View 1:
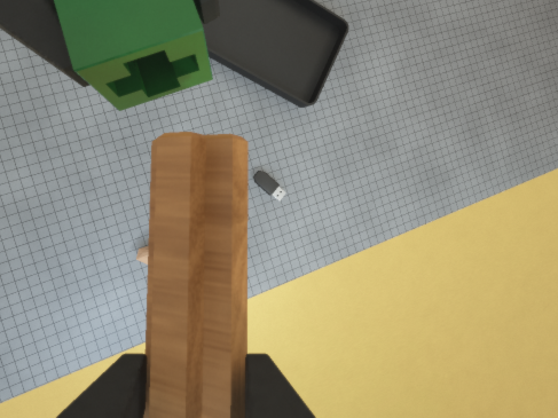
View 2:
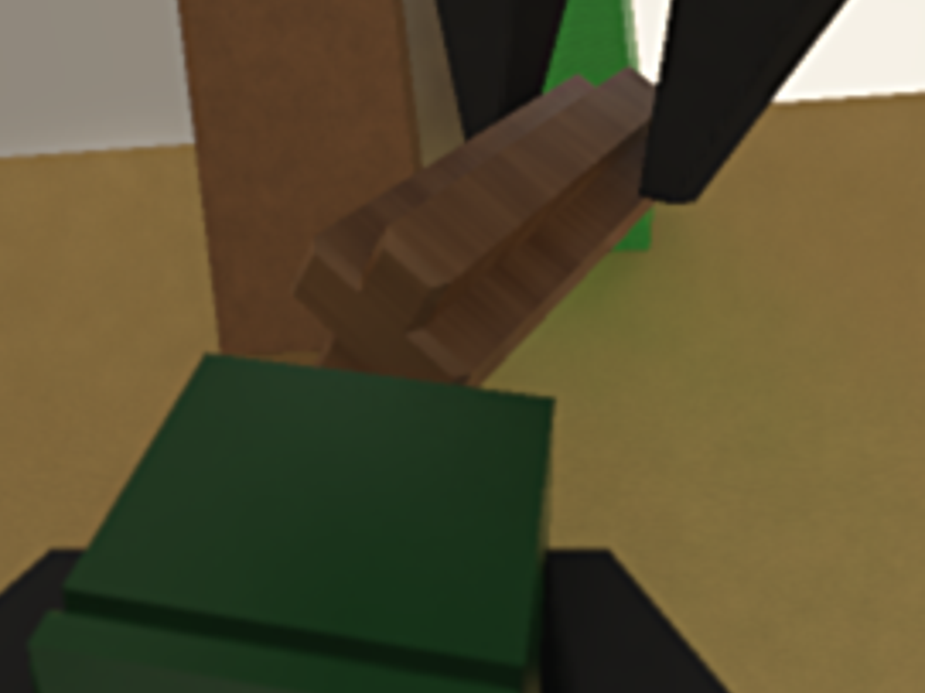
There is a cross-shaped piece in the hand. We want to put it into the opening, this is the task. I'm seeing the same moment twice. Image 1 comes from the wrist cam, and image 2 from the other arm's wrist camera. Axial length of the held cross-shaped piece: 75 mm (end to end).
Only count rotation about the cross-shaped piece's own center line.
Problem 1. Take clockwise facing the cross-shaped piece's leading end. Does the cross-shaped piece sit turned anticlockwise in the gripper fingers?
no
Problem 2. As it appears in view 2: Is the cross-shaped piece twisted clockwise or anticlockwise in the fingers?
clockwise
